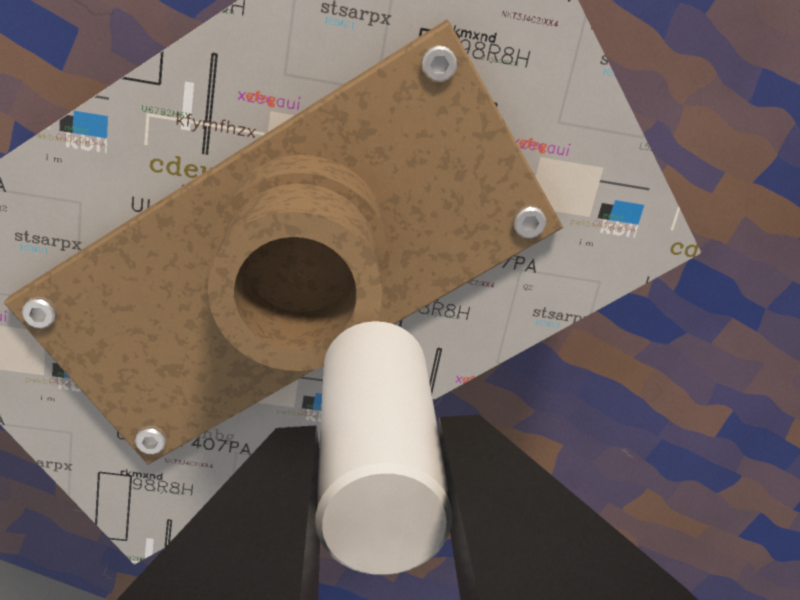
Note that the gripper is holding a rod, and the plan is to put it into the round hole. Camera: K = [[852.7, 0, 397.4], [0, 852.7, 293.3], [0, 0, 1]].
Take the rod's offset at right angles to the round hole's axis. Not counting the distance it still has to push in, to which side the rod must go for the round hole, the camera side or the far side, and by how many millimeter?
To the camera side, 13 mm.
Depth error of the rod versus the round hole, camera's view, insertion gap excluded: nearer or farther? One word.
farther
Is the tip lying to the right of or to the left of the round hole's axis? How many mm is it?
right, 14 mm
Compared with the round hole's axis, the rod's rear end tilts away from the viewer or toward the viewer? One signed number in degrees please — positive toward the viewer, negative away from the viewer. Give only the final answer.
0
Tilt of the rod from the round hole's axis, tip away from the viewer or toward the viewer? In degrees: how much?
0°
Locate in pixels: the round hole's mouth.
(295, 294)
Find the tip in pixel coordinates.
(374, 365)
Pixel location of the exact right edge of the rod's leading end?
(419, 366)
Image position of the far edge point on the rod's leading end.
(372, 404)
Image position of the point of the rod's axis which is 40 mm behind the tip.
(383, 504)
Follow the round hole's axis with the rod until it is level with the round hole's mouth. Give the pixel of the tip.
(374, 364)
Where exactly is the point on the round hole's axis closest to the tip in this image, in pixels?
(295, 294)
